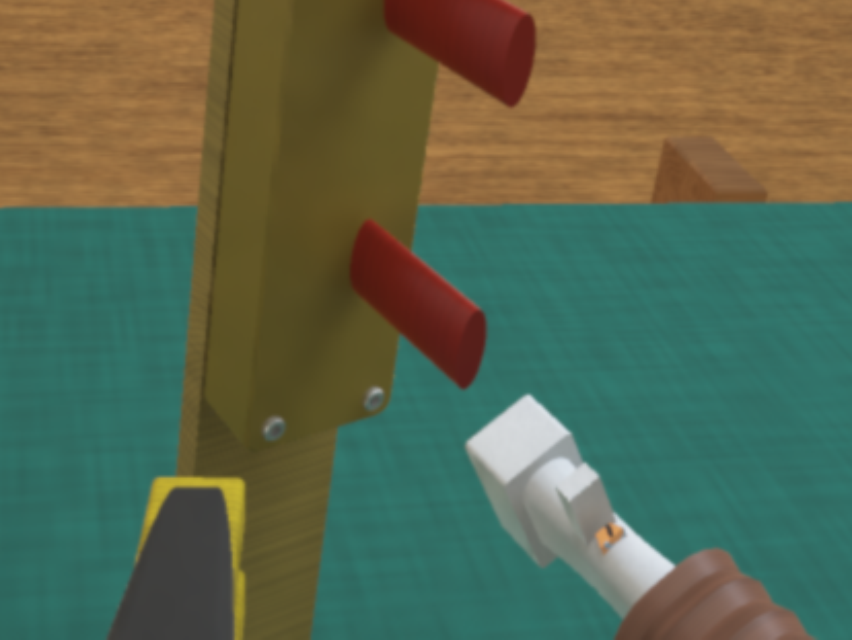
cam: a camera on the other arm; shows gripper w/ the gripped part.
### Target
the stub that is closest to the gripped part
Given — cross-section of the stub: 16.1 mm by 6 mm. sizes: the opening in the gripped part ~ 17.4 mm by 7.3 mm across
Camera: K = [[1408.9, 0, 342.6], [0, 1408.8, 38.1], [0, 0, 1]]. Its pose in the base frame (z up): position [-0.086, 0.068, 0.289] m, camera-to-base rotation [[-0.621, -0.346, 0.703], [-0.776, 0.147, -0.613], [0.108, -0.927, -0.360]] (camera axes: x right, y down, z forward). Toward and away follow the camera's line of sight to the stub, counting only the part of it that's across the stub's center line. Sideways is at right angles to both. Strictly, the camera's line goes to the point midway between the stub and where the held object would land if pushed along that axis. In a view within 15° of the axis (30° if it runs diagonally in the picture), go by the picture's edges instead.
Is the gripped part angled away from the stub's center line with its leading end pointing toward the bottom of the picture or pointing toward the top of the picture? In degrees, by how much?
2° up
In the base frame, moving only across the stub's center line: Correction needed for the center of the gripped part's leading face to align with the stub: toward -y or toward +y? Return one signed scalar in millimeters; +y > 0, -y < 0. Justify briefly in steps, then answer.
Move toward the bottom of the picture ≈ -8.8 mm, along [0.07, 0.70, -0.71]
Move away from the viewer ≈ -4.7 mm, along [-0.08, -0.71, -0.70]
y: -8.8 × 0.7 + -4.7 × -0.71 = -2.8 mm
Answer: -2.8
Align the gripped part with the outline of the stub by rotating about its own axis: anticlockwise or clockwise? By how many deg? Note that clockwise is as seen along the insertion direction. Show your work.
Across its leading end, its midline runs from (482, 486) to (546, 435)
Matched to the stub, that would run from (481, 471) to (547, 451)
So it's rolled about 30° anticlockwise
Answer: 30° clockwise
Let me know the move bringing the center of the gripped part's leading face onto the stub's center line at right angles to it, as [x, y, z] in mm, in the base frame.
[-0.3, -2.8, 9.6]
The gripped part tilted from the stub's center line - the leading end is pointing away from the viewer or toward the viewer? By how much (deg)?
1° away
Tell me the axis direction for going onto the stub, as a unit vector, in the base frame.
[0.99, -0.11, 0.00]
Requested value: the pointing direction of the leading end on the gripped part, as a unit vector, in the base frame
[0.99, -0.14, 0.00]
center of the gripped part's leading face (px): (514, 461)
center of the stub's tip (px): (471, 350)
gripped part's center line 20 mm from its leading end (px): (593, 540)
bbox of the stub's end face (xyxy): [455, 310, 486, 389]
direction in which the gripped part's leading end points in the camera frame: [-0.50, -0.37, 0.78]
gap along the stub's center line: 17.6 mm
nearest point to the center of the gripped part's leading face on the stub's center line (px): (537, 407)
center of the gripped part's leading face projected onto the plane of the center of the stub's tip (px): (450, 400)
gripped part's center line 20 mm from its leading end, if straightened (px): (597, 538)
